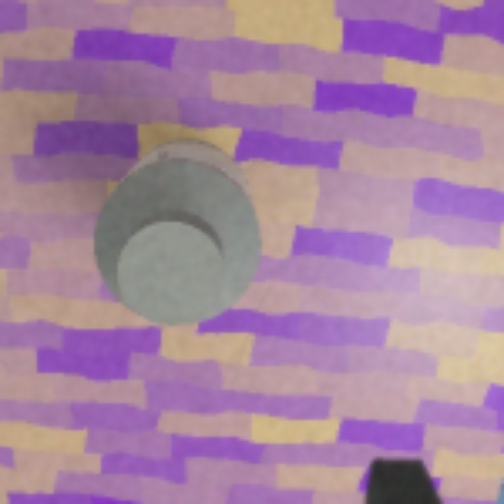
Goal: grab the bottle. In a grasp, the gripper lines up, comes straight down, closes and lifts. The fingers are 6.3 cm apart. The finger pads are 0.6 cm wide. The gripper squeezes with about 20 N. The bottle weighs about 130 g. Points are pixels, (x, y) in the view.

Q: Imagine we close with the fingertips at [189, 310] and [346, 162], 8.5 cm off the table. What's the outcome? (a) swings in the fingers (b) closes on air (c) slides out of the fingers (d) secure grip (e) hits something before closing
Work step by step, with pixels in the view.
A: Way in: a finger hits the bottle at [177, 306].
Answer: e
